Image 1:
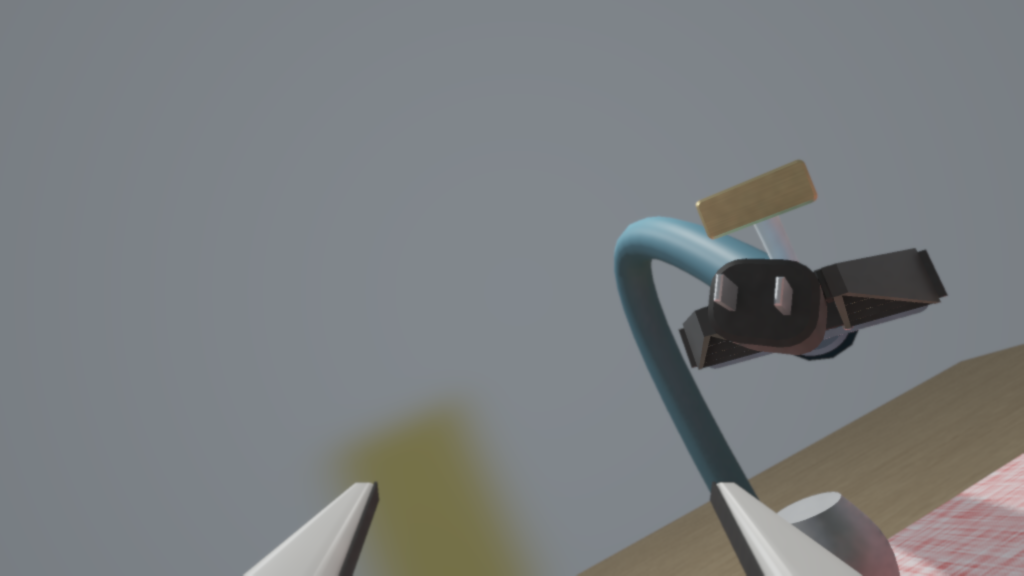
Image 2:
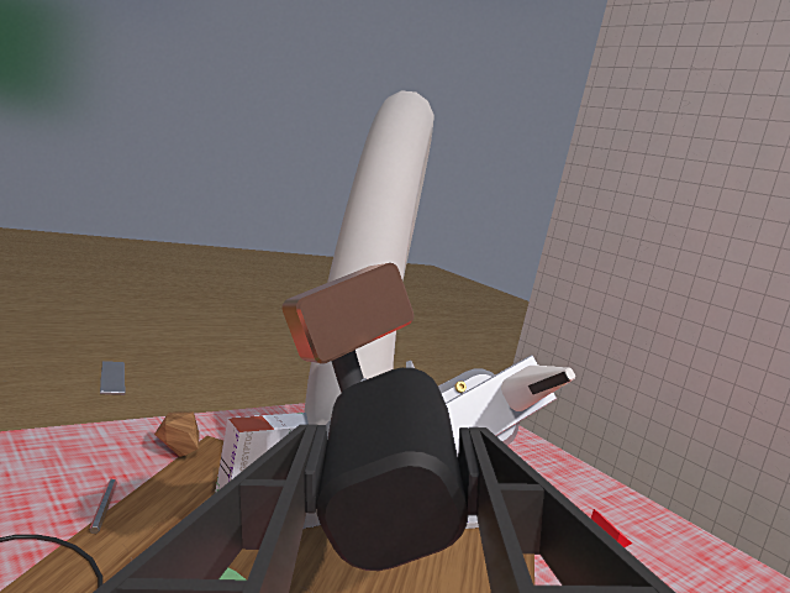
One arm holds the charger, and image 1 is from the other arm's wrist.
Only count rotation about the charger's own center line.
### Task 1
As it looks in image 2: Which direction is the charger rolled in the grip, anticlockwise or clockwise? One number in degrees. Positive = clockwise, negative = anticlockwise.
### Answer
-24

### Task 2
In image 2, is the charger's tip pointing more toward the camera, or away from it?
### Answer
away

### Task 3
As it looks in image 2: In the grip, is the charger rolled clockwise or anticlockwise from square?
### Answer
anticlockwise

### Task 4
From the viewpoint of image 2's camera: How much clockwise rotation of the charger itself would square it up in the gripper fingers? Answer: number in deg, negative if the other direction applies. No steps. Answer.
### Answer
+24
